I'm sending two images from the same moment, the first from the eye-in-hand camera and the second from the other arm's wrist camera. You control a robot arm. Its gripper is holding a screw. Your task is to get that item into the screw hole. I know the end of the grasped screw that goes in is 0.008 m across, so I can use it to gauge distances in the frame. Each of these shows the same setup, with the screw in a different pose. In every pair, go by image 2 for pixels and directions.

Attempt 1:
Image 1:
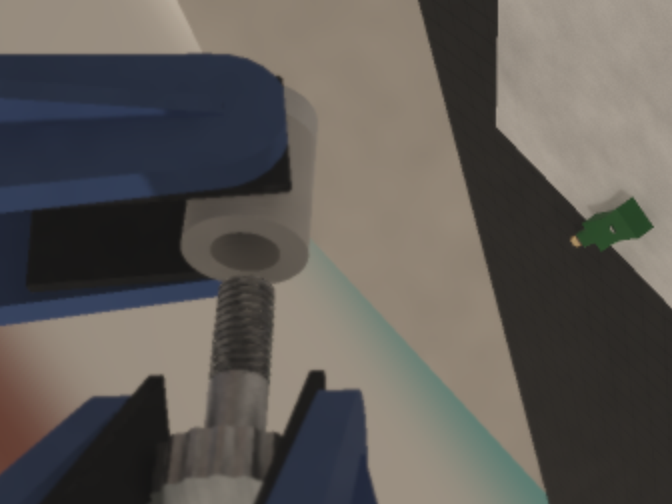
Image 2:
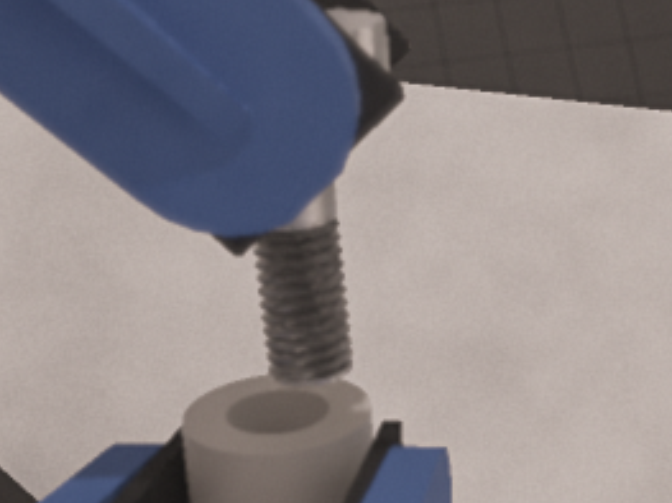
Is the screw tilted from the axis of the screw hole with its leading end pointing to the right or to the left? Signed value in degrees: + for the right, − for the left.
+2
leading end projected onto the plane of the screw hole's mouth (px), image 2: x=314, y=409
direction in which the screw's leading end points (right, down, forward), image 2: [0.04, 0.95, 0.32]
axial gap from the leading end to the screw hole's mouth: 4.0 mm

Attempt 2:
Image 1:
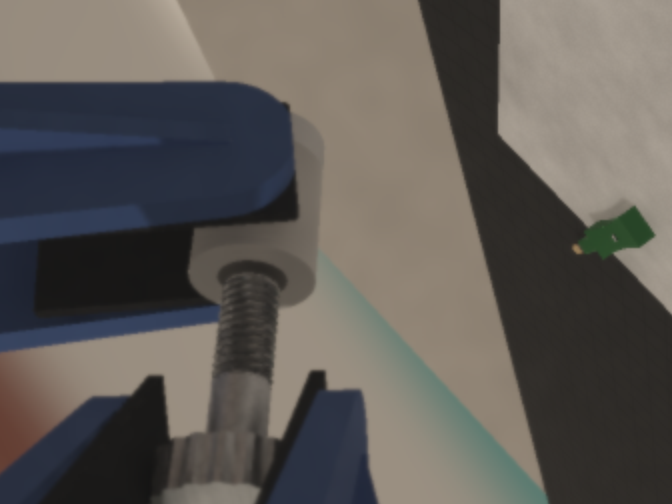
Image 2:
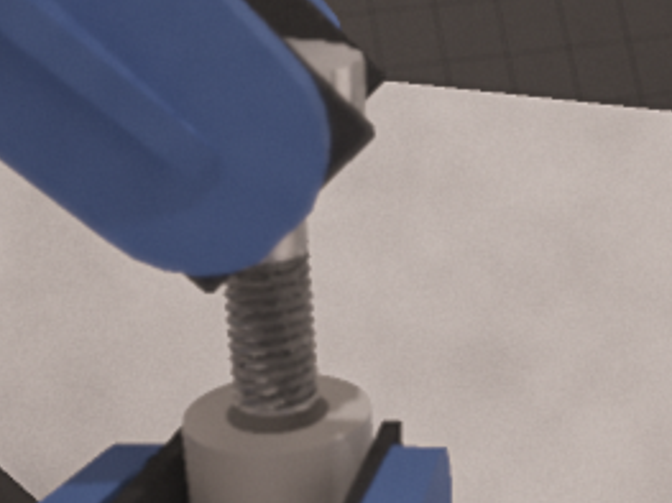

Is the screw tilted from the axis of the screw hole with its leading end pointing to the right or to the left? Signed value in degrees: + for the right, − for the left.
0
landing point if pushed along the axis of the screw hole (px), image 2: x=277, y=411
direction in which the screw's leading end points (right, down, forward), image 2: [0.00, 0.94, 0.35]
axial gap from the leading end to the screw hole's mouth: 1.2 mm
